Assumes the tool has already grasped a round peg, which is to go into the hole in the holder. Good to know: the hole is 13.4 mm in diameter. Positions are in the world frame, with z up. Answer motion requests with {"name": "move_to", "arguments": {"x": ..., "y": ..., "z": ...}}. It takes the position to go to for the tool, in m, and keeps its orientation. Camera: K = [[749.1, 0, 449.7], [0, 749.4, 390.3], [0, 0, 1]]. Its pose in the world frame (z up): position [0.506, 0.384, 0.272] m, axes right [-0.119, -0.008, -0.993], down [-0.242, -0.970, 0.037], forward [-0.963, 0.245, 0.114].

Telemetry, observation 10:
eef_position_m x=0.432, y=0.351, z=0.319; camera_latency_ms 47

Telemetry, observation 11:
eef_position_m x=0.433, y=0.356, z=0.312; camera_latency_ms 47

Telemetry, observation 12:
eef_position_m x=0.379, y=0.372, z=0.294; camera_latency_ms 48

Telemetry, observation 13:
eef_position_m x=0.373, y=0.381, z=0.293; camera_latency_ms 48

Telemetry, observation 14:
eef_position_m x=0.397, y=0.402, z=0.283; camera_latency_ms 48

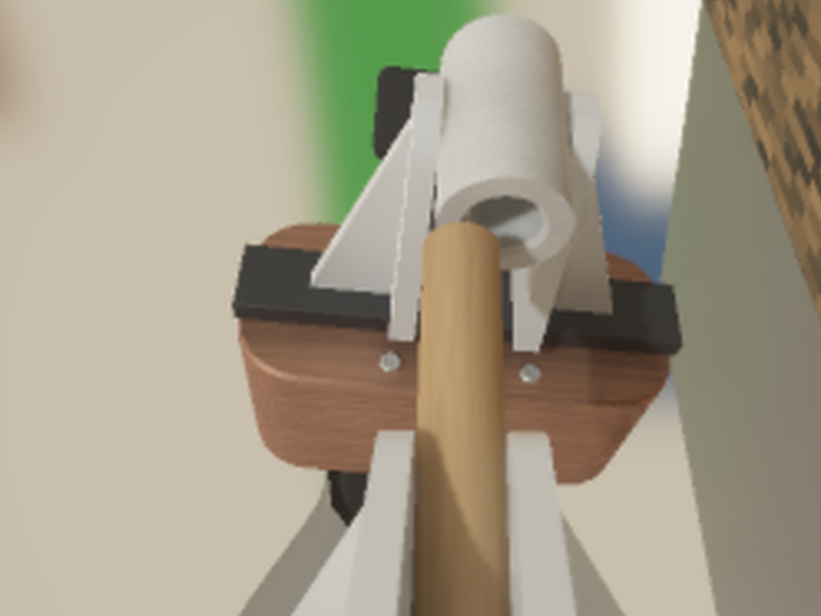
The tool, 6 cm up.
{"name": "move_to", "arguments": {"x": 0.397, "y": 0.402, "z": 0.343}}
